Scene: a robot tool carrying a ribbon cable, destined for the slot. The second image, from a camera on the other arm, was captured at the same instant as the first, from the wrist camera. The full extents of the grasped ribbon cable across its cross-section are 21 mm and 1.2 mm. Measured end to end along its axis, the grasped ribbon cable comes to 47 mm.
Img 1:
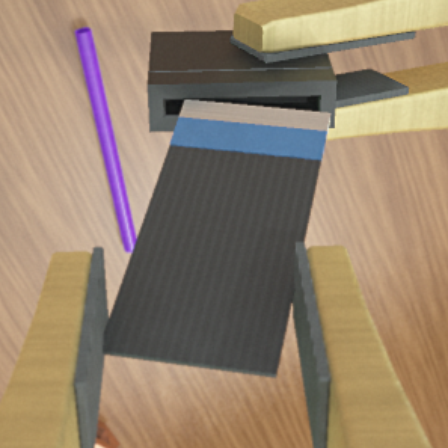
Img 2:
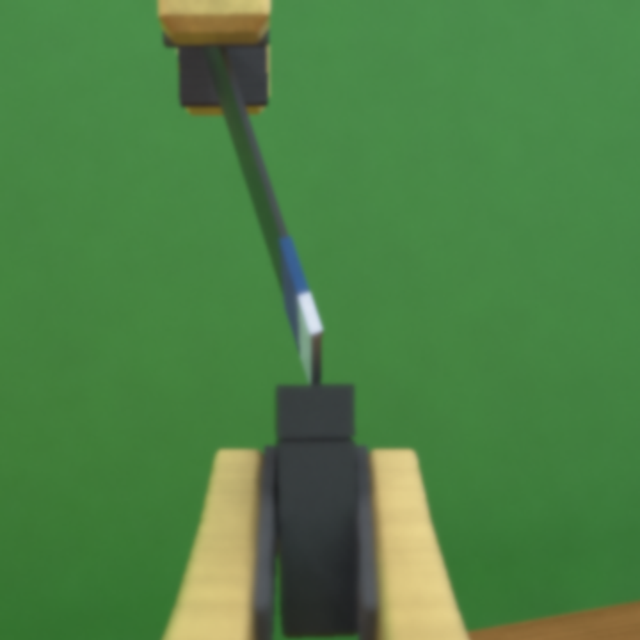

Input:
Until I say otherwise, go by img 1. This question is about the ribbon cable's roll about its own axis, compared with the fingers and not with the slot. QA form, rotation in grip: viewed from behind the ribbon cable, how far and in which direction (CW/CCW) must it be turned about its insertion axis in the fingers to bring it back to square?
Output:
2° CW
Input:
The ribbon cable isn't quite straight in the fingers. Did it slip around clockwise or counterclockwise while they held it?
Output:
It slipped around counterclockwise, 2 degrees.
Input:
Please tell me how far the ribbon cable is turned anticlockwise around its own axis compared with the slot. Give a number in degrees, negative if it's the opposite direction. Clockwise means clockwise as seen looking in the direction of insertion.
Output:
0
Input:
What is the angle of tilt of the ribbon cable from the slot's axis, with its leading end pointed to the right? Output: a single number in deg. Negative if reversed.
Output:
15
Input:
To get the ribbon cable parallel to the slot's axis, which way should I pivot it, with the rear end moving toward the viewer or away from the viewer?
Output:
Toward
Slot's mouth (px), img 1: [242, 106]
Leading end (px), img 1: [257, 109]
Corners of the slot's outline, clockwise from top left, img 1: [165, 100], [318, 97], [318, 112], [165, 116]
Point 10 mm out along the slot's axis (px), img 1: [245, 134]
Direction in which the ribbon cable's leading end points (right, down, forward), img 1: [0.21, -0.73, 0.65]
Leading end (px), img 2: [316, 362]
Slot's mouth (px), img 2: [310, 388]
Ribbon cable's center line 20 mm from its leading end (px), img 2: [259, 188]
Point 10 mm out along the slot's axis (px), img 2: [308, 293]
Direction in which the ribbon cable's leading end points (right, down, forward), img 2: [0.30, 0.93, -0.19]
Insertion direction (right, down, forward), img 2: [0.02, 1.00, 0.02]
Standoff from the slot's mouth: 2.7 mm
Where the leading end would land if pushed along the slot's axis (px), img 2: [316, 388]
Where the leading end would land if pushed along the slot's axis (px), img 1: [256, 102]
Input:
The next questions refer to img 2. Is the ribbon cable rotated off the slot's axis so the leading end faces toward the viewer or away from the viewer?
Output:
Toward
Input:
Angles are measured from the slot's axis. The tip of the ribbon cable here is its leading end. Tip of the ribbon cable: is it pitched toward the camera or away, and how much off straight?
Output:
Toward, 13°
